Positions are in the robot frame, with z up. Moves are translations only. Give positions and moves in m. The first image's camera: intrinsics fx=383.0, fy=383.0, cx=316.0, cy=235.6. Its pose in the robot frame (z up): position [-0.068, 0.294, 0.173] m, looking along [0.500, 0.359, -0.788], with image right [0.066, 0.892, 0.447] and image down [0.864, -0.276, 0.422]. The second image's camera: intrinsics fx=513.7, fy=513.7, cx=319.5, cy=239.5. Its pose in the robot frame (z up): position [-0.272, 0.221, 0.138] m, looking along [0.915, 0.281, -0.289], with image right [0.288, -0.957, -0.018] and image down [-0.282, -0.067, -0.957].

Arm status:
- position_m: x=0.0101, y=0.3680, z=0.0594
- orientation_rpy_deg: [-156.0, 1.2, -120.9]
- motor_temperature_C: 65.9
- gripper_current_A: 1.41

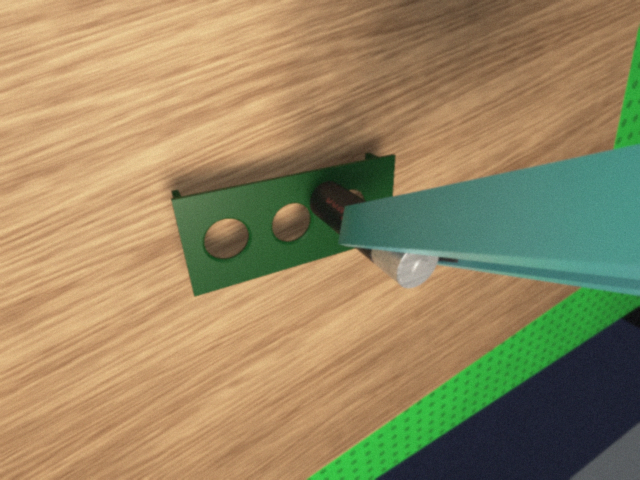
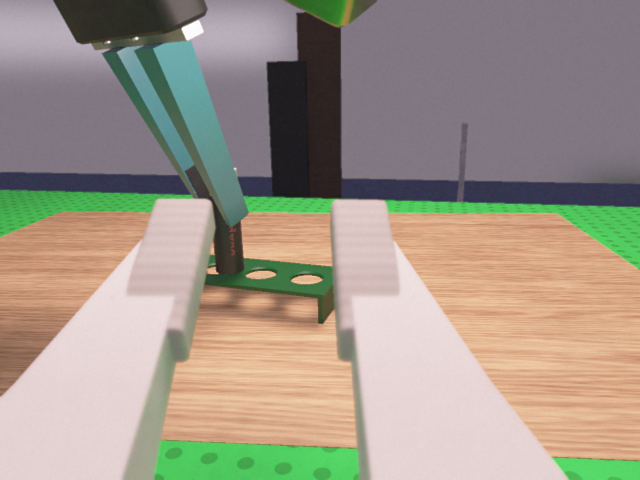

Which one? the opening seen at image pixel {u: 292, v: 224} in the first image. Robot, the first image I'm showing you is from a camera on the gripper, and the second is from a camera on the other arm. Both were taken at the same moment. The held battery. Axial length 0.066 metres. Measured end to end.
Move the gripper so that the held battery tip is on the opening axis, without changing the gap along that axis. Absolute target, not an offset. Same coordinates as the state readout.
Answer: x=0.0202, y=0.3512, z=0.0594
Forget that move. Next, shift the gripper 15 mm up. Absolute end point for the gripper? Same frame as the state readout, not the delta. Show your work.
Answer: Now at x=0.0101, y=0.3680, z=0.0594
Move by x=0.0000, y=0.0000, z=0.0150
x: 0.0101 + 0.0000 = 0.0101
y: 0.3680 + 0.0000 = 0.3680
z: 0.0594 + 0.0150 = 0.0744
Answer: x=0.0101, y=0.3680, z=0.0744
